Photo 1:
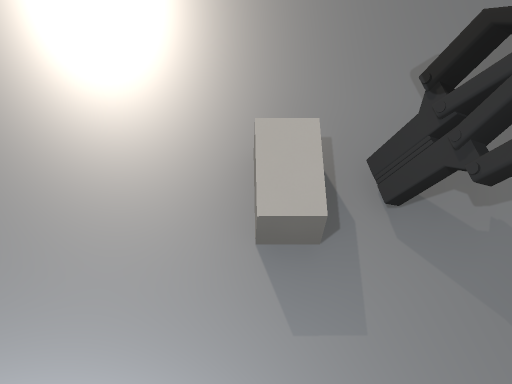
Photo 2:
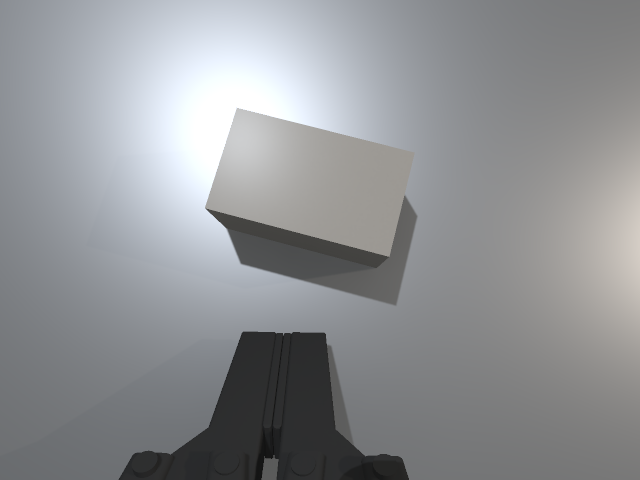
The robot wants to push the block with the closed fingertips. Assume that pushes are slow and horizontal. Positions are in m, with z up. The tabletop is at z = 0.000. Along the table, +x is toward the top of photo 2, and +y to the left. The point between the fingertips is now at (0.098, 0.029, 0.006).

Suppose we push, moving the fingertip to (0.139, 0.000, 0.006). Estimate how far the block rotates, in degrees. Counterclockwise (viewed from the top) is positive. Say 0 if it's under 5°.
43
